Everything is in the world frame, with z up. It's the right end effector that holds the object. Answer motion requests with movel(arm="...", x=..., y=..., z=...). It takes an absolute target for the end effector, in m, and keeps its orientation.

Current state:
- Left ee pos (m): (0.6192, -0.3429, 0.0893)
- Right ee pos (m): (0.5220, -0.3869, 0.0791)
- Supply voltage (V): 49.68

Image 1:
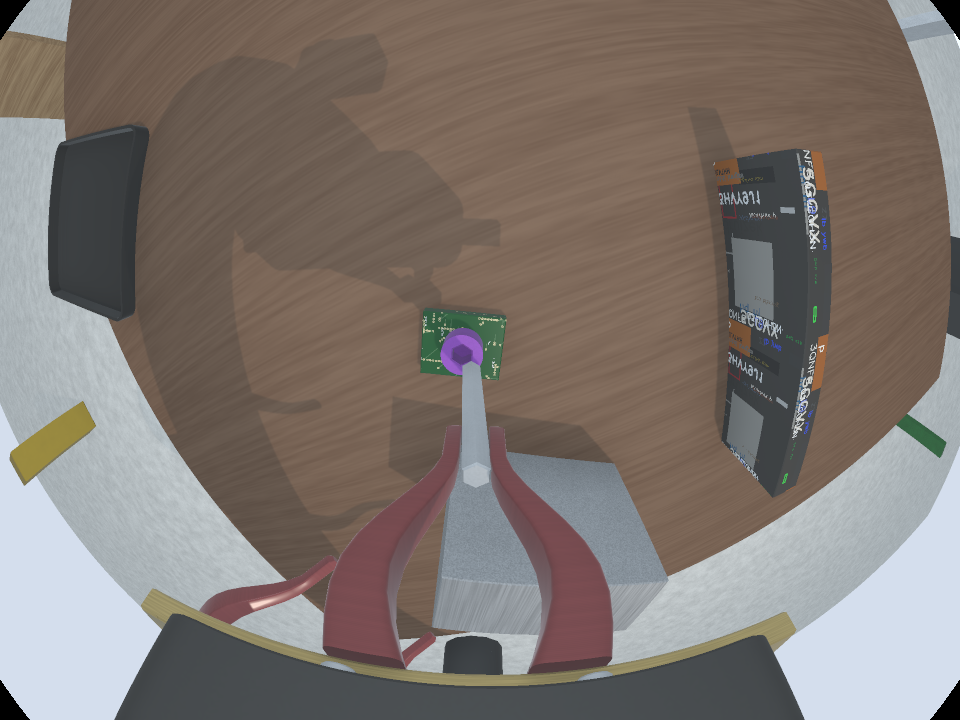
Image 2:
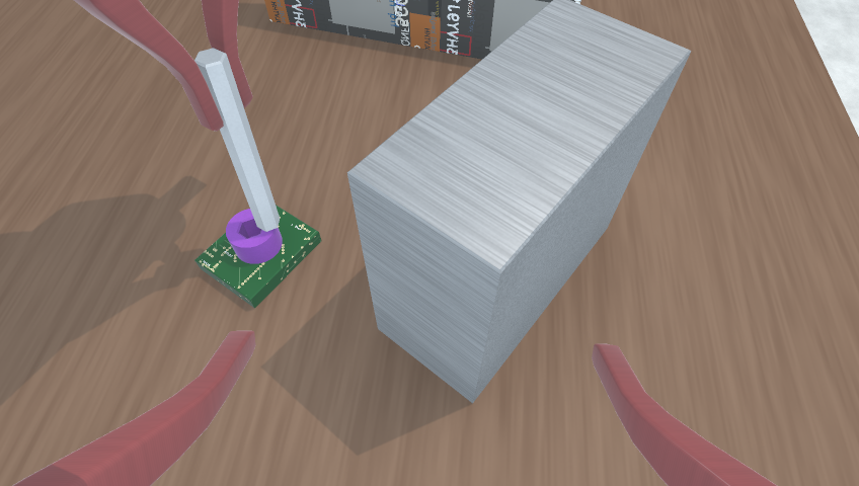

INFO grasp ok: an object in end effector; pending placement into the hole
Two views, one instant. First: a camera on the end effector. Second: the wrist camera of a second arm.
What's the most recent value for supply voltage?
49.68 V
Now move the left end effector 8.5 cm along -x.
movel(arm="left", x=0.5342, y=-0.3429, z=0.0893)
